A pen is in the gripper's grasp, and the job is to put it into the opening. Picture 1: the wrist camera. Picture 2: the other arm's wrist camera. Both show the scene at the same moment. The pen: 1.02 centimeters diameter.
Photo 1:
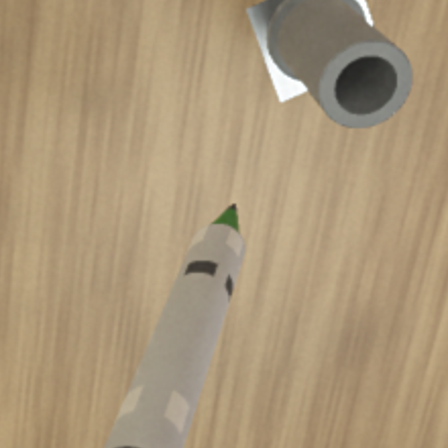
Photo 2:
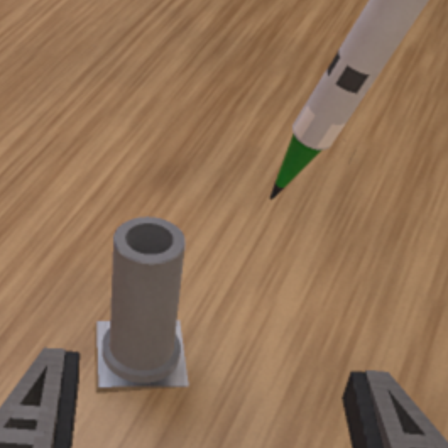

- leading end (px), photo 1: [233, 205]
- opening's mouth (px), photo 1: [365, 85]
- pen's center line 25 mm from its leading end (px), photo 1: [216, 253]
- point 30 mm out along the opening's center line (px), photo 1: [413, 134]
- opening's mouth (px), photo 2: [149, 238]
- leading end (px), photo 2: [271, 198]
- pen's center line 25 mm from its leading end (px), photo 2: [316, 127]
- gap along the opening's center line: 4 mm
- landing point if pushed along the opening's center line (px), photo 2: [268, 209]
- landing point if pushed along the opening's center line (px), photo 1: [230, 198]
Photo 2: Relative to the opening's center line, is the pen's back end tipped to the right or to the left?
right
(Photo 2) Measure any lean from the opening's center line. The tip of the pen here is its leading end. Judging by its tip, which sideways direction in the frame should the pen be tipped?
Right
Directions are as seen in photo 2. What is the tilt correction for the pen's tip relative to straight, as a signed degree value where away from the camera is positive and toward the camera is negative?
-4°
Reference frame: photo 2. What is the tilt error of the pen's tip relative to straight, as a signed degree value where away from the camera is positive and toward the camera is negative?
+4°
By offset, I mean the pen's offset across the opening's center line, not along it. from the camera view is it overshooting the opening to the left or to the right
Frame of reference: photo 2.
to the right
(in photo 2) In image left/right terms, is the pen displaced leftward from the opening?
No
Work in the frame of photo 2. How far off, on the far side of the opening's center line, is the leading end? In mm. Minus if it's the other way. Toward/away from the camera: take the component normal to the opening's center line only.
18
